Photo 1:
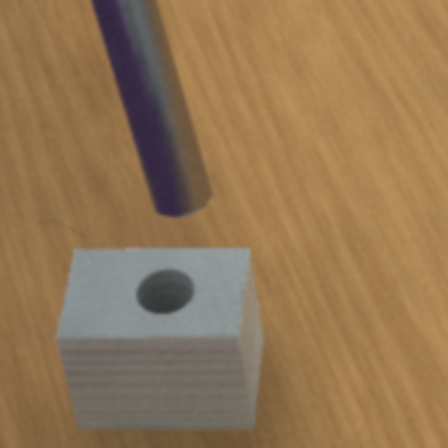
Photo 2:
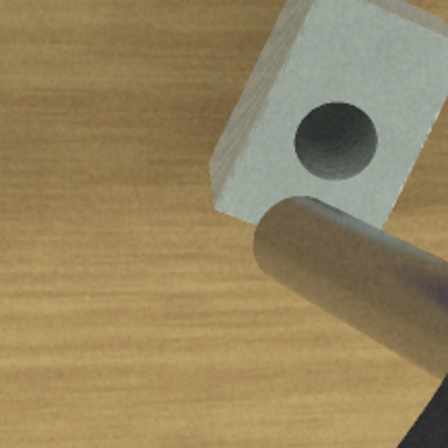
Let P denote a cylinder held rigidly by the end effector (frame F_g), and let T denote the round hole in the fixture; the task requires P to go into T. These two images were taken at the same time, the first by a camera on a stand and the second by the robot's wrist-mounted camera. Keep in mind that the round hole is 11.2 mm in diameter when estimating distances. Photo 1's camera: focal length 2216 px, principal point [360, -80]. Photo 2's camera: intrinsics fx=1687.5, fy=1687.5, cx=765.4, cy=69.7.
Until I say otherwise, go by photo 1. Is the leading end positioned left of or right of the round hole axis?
Right
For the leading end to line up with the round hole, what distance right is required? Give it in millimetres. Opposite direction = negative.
-6.3
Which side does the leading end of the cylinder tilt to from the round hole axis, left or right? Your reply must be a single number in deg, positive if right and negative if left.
6
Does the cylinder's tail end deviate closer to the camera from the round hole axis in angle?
No
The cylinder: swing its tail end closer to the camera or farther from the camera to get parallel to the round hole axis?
Closer
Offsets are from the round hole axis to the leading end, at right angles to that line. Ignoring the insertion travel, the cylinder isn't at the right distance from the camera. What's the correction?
Move it farther from the camera.
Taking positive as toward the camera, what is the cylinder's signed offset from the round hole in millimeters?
+6.6 mm
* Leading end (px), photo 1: [184, 203]
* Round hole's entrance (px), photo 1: [165, 291]
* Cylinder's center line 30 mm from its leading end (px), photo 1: [141, 57]
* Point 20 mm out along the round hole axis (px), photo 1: [151, 219]
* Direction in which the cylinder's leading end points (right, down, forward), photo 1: [0.22, 0.90, 0.38]
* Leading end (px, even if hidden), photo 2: [293, 238]
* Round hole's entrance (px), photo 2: [336, 141]
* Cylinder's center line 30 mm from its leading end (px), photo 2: [404, 297]
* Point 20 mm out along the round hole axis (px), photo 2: [351, 177]
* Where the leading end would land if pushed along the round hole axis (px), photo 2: [278, 178]
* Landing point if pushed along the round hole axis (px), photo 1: [203, 311]
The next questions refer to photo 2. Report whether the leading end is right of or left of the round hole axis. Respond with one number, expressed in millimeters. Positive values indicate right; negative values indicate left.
-7.9
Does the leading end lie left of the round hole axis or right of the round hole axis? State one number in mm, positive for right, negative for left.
-7.9
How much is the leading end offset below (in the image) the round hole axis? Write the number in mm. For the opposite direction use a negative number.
4.6
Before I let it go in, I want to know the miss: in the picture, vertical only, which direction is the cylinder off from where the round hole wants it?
Down
